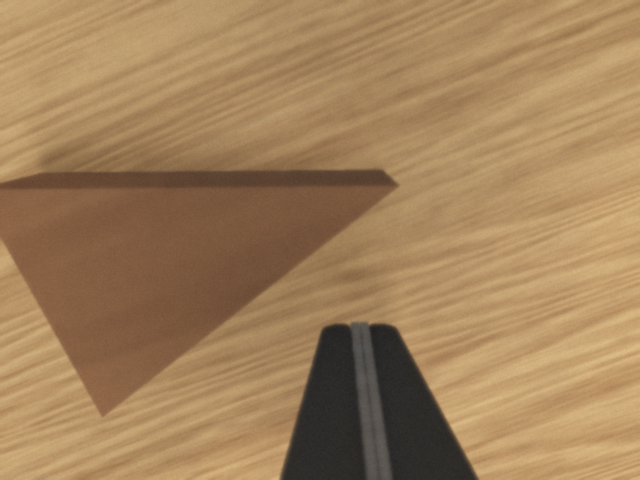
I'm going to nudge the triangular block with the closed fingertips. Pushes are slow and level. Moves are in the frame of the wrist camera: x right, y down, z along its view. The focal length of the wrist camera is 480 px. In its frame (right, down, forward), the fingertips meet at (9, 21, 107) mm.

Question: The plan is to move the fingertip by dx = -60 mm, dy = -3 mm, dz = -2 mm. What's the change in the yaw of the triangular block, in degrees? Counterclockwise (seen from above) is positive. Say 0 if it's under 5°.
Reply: -30

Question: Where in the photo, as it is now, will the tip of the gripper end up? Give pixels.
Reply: (84, 319)

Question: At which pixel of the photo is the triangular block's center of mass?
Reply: (173, 253)
